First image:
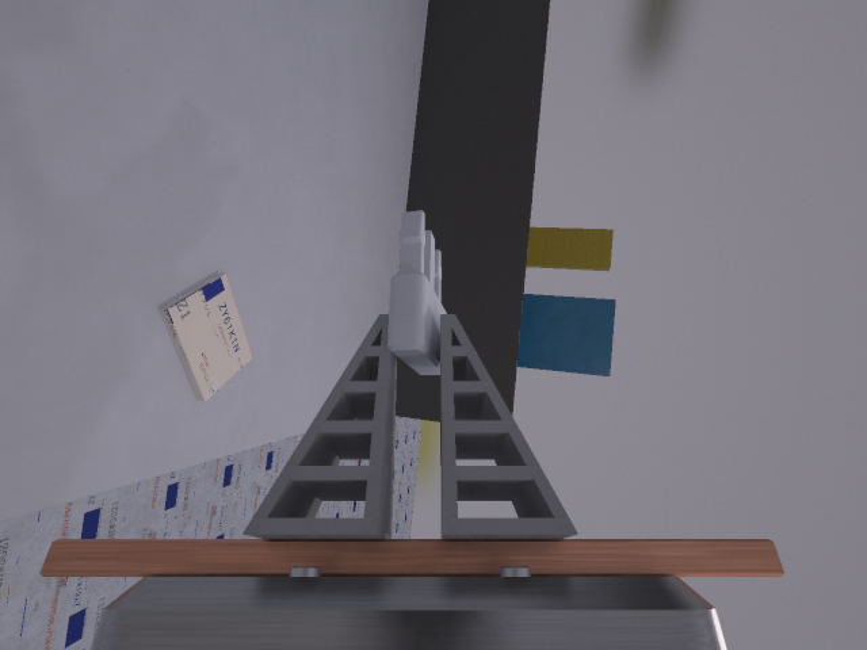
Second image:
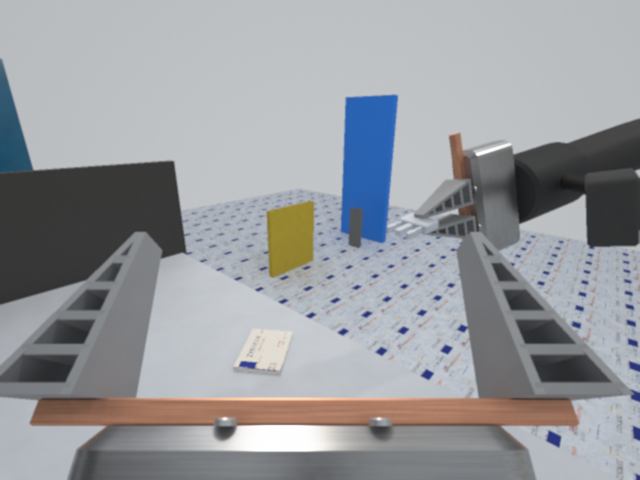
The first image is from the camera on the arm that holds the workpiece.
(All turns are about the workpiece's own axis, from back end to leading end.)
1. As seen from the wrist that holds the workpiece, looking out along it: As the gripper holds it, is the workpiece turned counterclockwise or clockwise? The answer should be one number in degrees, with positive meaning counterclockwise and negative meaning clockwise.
12.2
